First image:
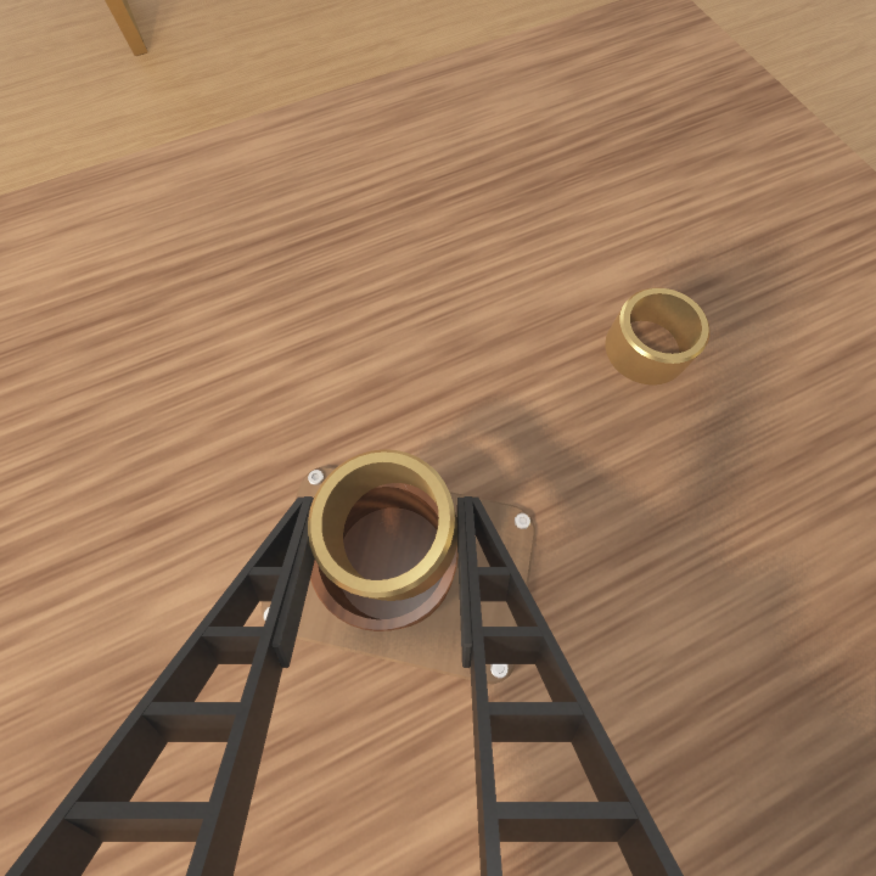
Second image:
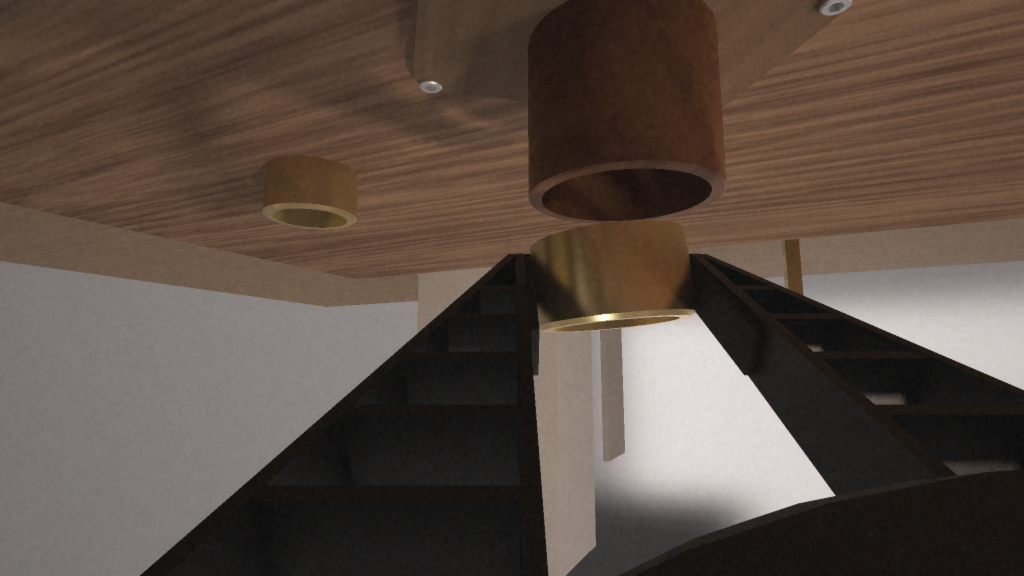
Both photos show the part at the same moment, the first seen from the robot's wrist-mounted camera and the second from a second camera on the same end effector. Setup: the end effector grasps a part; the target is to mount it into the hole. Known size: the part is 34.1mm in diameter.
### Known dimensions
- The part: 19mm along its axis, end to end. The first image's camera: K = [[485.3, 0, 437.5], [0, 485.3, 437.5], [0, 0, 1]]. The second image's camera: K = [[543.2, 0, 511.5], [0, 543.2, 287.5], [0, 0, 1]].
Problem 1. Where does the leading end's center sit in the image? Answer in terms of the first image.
(393, 532)
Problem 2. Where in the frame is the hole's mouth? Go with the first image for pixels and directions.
(382, 550)
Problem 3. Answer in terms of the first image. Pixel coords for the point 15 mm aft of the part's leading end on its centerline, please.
(382, 521)
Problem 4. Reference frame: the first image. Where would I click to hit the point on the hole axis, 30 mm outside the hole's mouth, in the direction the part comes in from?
(368, 531)
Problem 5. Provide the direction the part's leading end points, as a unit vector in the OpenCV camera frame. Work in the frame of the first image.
[0.09, 0.35, 0.93]
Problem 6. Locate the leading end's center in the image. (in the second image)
(605, 241)
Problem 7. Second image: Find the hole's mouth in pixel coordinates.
(624, 198)
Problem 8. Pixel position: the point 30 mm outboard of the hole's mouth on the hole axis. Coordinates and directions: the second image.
(628, 335)
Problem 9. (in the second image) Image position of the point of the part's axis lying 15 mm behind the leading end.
(613, 308)
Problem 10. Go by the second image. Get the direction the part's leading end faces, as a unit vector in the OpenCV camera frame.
[-0.09, -0.99, 0.15]
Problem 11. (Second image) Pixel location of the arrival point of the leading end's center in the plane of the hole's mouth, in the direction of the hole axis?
(604, 203)
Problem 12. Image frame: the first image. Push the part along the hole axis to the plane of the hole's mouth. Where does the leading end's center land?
(396, 538)
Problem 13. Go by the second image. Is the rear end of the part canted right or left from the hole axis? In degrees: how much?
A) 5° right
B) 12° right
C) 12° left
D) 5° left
A
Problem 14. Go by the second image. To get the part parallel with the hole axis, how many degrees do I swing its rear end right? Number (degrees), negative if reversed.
-5
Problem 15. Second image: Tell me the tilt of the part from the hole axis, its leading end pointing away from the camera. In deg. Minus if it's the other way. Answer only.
-1
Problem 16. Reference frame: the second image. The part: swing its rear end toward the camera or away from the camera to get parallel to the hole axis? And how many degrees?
toward, 1°
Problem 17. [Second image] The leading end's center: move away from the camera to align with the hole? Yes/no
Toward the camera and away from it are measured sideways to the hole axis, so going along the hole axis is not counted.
no
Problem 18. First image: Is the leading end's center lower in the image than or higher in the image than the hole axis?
higher
